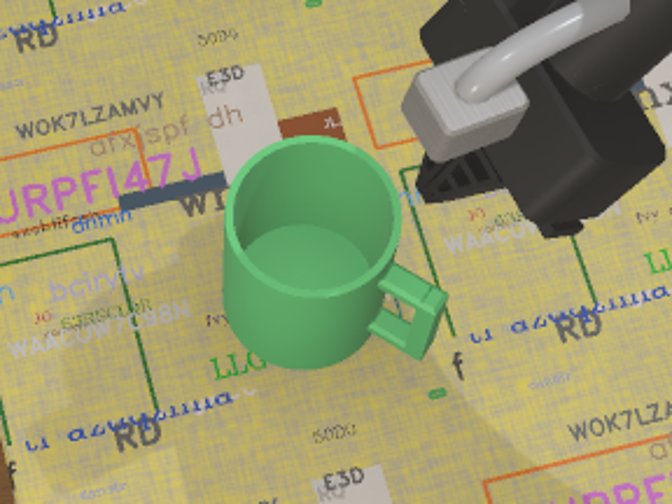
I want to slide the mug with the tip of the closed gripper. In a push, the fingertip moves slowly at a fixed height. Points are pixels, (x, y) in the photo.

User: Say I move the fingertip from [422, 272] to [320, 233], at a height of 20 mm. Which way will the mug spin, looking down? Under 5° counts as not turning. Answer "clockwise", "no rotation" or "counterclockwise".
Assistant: counterclockwise
